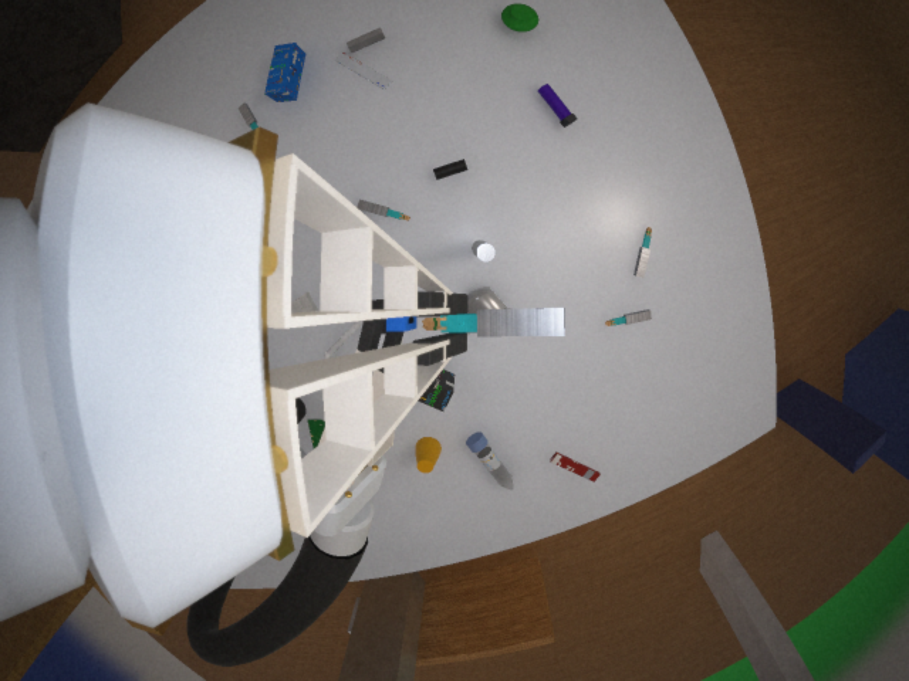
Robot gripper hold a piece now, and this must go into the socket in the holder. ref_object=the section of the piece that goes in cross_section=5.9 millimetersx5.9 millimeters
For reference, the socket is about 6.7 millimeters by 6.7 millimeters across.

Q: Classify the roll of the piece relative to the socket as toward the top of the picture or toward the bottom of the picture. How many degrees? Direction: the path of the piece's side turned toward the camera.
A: Can't tell exactly from this view: somewhere between 16° up and 39° down. I'd look again from closer, or from another side.

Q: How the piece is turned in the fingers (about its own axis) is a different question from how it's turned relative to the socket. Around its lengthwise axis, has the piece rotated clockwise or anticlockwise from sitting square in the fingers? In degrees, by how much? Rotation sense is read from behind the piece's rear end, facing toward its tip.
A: Can't tell exactly from this view: somewhere between 30° clockwise and 24° anticlockwise. A closer look or another angle would help.

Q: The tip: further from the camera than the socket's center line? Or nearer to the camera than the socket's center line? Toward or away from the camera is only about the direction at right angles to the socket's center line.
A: nearer

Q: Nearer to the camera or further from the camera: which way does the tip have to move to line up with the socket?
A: further

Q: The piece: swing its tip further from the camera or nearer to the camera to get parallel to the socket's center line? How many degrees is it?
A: 2° nearer

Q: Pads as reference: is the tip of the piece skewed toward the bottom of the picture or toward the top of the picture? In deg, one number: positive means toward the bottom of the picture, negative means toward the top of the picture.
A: 3

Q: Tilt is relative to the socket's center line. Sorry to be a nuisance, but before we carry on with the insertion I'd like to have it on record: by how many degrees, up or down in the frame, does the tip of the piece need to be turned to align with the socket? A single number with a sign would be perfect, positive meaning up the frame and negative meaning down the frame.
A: +2°
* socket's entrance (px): (411, 316)
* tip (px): (423, 323)
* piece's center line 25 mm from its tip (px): (472, 322)
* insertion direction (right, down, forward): [-0.95, -0.04, 0.32]
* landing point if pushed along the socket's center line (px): (404, 323)
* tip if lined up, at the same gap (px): (429, 316)
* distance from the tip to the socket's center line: 8.1 mm
